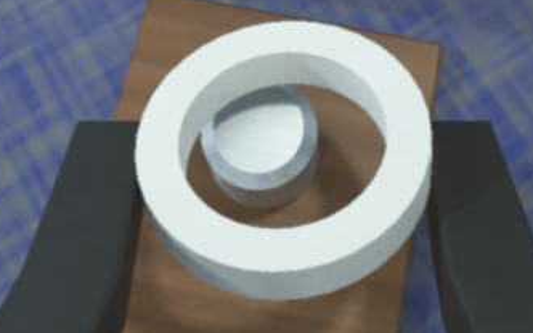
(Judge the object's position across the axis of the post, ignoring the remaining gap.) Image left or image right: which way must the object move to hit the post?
Image left

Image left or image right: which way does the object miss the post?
Image right

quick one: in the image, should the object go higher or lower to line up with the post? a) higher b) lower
a

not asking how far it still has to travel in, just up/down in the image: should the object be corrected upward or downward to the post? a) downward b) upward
b

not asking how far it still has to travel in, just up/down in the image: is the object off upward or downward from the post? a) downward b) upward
a

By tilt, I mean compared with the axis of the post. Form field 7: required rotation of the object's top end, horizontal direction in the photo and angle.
Right, 3°

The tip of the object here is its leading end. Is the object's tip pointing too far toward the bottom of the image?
Yes
